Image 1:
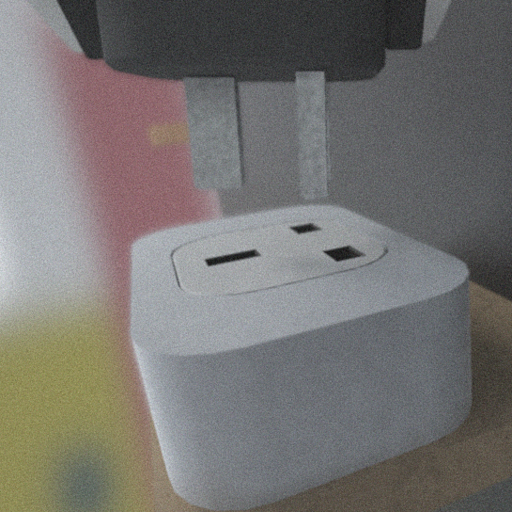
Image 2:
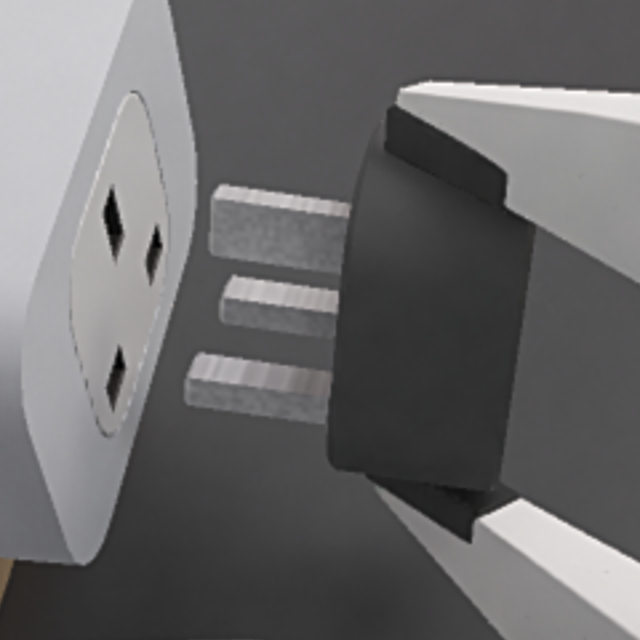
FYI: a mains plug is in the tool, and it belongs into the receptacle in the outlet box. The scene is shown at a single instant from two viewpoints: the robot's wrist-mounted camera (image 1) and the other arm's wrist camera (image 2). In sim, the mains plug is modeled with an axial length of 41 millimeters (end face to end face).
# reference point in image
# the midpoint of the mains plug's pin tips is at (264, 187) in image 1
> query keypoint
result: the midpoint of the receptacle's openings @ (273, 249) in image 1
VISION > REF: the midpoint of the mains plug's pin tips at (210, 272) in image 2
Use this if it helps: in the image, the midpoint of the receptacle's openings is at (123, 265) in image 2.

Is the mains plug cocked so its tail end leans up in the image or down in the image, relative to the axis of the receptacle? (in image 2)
Down
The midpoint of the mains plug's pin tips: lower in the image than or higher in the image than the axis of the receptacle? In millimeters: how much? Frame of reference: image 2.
0.0 mm
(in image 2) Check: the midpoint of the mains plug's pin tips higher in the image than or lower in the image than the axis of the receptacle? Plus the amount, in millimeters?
0.0 mm
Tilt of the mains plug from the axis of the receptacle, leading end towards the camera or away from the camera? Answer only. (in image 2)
Towards
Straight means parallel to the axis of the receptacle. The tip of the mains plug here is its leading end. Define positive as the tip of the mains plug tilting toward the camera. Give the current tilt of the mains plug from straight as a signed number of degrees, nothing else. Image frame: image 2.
4
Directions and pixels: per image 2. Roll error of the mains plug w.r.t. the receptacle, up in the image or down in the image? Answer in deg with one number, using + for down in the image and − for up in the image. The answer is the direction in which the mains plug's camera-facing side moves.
-21
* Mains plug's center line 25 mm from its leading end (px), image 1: (254, 32)
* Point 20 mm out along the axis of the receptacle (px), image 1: (256, 137)
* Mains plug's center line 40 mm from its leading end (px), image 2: (518, 317)
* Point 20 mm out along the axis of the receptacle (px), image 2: (277, 278)
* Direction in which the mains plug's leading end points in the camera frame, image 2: [-0.99, -0.14, -0.03]
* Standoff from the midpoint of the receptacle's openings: 11.3 mm
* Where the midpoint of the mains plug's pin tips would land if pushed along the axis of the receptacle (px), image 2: (123, 265)
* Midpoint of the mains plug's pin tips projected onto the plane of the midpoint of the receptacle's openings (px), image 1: (273, 249)
